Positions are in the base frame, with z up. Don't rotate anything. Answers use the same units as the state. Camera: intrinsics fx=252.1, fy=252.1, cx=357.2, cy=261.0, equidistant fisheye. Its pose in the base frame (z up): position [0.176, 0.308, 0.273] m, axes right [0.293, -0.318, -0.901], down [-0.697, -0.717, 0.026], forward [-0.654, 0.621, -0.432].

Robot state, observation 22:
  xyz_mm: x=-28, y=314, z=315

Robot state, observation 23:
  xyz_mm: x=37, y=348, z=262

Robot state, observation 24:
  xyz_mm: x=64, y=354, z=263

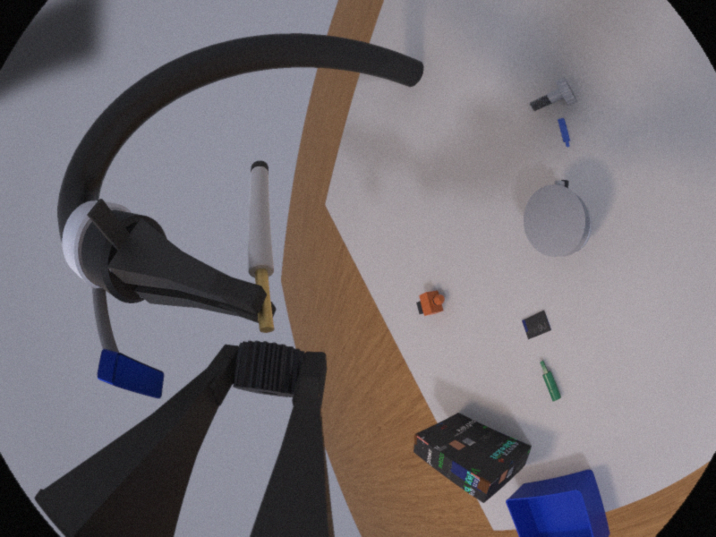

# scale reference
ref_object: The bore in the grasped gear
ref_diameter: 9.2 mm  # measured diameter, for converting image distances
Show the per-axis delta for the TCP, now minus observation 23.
x=27, y=6, z=1
